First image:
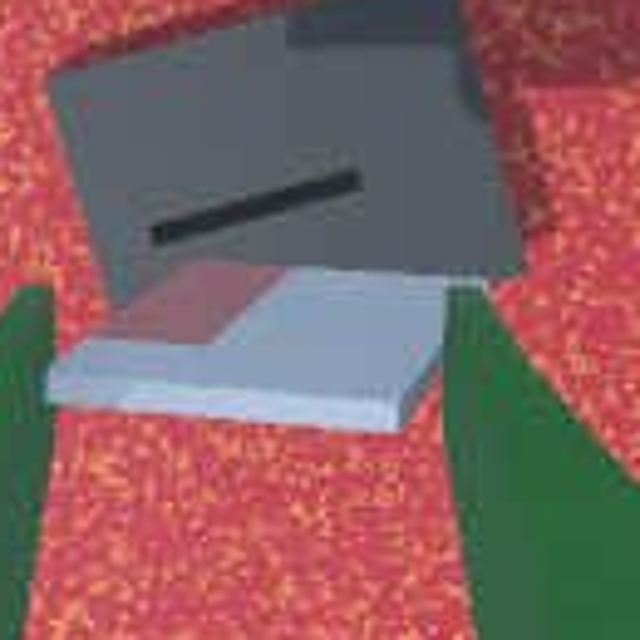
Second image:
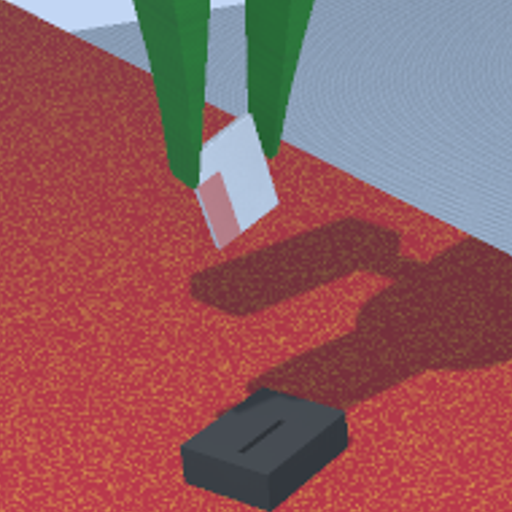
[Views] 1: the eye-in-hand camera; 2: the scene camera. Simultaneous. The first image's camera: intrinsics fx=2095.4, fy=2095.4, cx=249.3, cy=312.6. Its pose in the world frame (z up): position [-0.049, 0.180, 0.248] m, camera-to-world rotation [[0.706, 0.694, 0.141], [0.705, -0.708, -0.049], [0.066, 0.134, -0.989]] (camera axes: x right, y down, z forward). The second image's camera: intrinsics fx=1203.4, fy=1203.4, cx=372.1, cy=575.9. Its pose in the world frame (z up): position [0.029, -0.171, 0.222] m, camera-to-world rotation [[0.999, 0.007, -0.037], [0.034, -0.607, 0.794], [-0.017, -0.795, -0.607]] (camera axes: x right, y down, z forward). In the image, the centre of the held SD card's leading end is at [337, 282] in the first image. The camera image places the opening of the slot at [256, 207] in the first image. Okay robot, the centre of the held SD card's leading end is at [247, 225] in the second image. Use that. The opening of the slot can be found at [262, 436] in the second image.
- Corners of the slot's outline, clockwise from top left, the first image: [148, 226], [357, 167], [363, 189], [154, 248]
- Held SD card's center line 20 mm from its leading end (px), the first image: [266, 352]
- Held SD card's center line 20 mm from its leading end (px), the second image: [229, 171]
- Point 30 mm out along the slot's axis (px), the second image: [255, 355]
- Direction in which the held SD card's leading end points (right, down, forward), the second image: [0.18, 0.54, 0.82]
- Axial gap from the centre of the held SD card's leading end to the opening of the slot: 72.4 mm
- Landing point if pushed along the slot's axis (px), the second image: [265, 434]
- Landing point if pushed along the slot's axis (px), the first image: [268, 204]
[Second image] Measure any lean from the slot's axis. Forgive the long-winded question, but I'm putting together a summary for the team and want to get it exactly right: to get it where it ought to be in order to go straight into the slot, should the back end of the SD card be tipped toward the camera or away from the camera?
Away
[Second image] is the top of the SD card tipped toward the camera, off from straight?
yes
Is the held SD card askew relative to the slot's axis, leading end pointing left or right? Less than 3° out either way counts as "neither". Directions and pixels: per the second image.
Right
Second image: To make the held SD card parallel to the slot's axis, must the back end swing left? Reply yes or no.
No
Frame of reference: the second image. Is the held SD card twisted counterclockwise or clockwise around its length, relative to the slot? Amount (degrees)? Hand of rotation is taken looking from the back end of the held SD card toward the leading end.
16° clockwise
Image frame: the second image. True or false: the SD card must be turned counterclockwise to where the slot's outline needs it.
True
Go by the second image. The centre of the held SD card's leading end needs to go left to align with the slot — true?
Yes
